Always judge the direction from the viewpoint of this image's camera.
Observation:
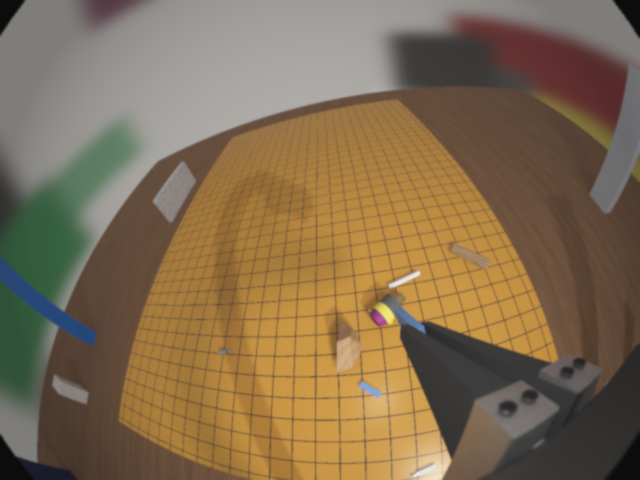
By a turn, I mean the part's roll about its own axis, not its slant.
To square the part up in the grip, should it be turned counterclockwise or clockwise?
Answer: clockwise
